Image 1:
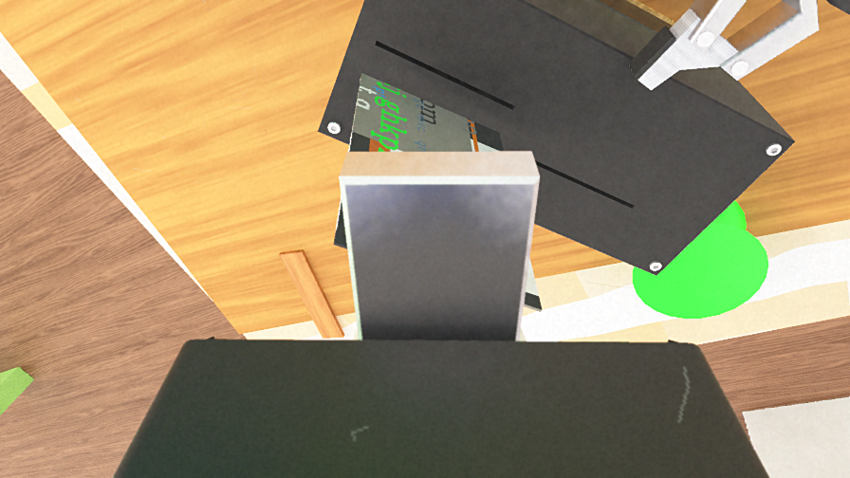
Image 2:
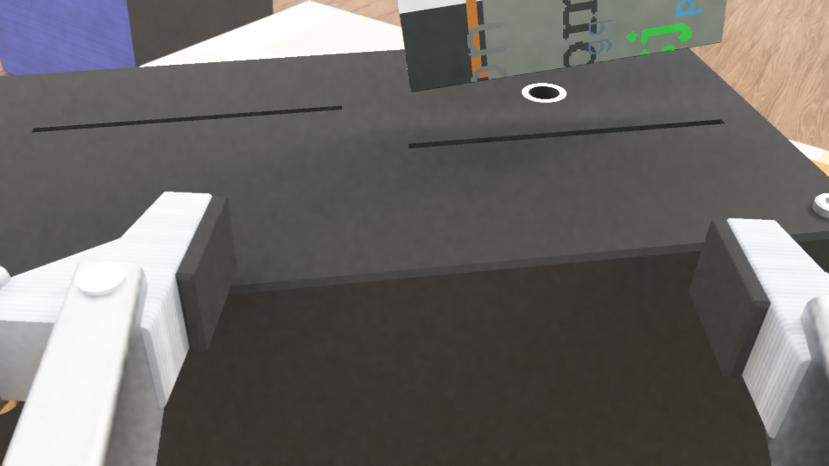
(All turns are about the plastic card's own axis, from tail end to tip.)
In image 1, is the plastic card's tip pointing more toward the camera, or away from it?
Away

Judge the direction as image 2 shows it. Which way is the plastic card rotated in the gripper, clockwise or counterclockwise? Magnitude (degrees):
Clockwise, 26°

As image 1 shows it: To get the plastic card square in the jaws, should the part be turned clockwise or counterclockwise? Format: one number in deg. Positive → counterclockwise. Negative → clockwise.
+26
